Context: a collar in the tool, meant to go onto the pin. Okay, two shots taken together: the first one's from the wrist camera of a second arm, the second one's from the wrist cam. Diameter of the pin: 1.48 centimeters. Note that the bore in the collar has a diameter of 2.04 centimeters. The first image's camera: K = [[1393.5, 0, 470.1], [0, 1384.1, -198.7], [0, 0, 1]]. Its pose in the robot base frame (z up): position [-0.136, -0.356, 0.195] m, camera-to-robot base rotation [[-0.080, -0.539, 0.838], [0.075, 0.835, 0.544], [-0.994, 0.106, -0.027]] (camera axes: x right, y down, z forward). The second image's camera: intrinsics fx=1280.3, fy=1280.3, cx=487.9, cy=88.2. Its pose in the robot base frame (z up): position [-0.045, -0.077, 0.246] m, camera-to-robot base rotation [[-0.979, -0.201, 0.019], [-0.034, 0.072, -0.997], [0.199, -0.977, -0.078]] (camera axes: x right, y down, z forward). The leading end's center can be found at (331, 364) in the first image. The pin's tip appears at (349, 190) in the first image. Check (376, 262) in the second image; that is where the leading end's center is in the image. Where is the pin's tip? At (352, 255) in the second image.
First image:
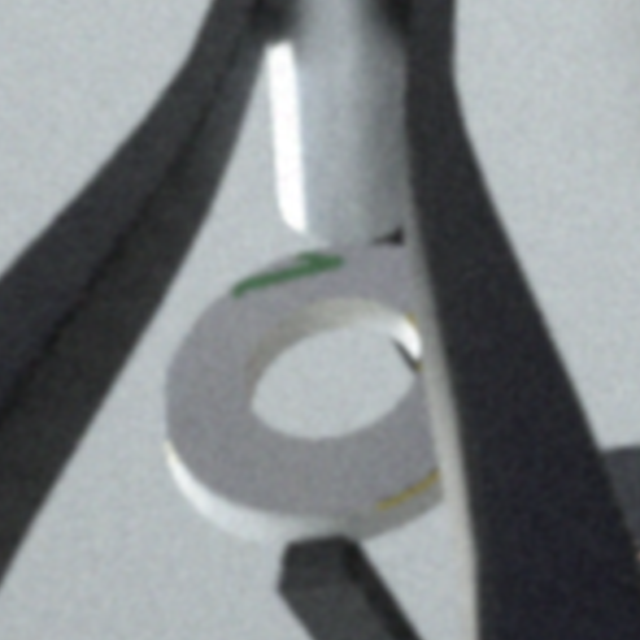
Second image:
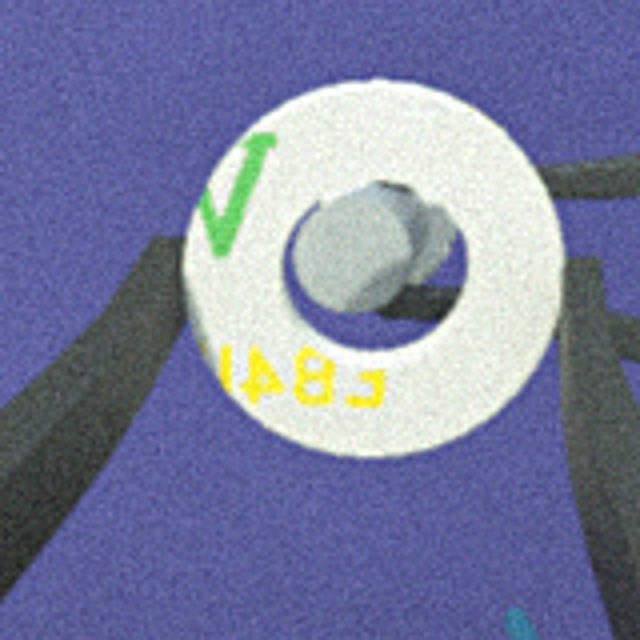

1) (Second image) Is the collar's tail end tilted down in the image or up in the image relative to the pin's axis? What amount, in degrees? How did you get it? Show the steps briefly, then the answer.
Leading end at (376, 262)
10 mm back along its center line: (376, 288)
If it were straight, that would be at (365, 274)
The difference has a component of 13.7 px down in the image
At about 9.87 px/mm, that's 13.7 / 9.87 = 1.4 mm
Its tail end leans asin(1.4 / 10) = 8° that way, so its leading end points up in the image
Answer: 8° down

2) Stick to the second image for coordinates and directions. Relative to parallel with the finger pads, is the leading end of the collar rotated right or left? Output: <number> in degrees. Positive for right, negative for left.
-7

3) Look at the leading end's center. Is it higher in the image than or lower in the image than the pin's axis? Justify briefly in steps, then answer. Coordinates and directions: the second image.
Leading end at (376, 262), pin at (352, 255)
Gap along the axis ≈ 23.4 mm
Pushed straight on, it lands at (395, 240)
Its miss has a component of 14.5 px up in the image
Scale that way ≈ 7.85 px/mm
Offset = 14.5 / 7.85 = 1.8 mm
Answer: Higher

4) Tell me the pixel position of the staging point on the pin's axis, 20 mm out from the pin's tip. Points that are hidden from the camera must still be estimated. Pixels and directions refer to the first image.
(355, 307)

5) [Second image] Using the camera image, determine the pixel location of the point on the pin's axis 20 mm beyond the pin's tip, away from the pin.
(330, 275)

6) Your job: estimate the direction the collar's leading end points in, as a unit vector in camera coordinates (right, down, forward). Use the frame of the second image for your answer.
[-0.09, -0.12, 0.99]

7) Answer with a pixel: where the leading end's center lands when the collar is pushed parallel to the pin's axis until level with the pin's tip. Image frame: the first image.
(322, 228)

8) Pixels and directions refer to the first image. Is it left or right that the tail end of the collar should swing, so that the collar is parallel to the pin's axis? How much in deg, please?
6° left
